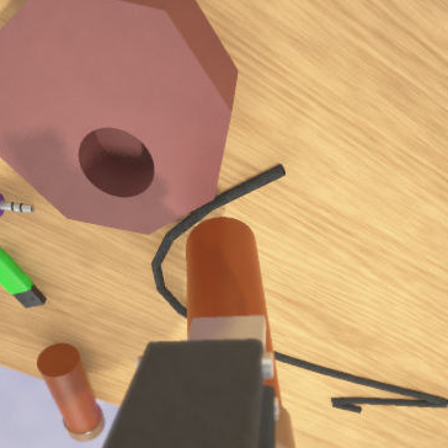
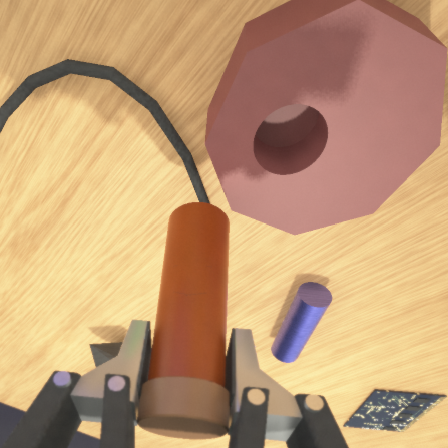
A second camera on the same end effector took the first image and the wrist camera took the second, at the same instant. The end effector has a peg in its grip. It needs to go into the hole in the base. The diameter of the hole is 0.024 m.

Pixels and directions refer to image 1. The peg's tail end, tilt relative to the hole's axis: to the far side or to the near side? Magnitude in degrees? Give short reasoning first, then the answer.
Tip at [221, 246]
20 mm back along its center line: [224, 288]
If it were straight, that would be at [215, 289]
The difference has a component of 3.1 px to the near side
At about 2.31 px/mm, that's 3.1 / 2.31 = 1.3 mm
Its tail end leans asin(1.3 / 20) = 4° that way, so its tip points to the far side
=> Near side, 4 degrees
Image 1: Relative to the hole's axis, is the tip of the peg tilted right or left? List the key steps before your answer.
Tip at [221, 246]
20 mm back along its center line: [224, 288]
If it were straight, that would be at [215, 289]
The difference has a component of 8.5 px right
At about 3.22 px/mm, that's 8.5 / 3.22 = 2.6 mm
Its tail end leans asin(2.6 / 20) = 7° that way, so its tip points left
=> Left
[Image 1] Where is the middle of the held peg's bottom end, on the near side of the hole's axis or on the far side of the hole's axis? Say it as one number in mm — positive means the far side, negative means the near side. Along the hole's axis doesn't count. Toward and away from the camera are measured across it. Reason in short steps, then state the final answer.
Image 1: tip at [221, 246], hole at [116, 164]
Image 2: tip at [198, 225], hole at [289, 142]
Let g be the gap along the axis, d the offset away from image 1's camera, and s the offset to the right in image 1
s ≈ 38.7 mm
In image 1 it looks 8.5 mm out along the axis: 0.59 g + 0.79 d - 0.17 s = 8.5
In image 2 it looks 18.5 mm out along the axis: 0.48 g - 0.66 d + 0.58 s = 18.5
Solving: g = 8.9 mm, d = 12.4 mm
=> 12.4
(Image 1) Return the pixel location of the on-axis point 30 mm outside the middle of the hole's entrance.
[92, 226]
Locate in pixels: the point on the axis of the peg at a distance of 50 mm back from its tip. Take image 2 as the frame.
[189, 341]
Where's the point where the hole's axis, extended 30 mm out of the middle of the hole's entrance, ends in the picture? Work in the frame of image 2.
[298, 195]
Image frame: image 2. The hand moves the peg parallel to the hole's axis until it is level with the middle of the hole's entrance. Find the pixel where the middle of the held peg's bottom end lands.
[200, 211]
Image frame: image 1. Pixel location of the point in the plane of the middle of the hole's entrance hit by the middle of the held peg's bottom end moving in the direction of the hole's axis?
[223, 228]
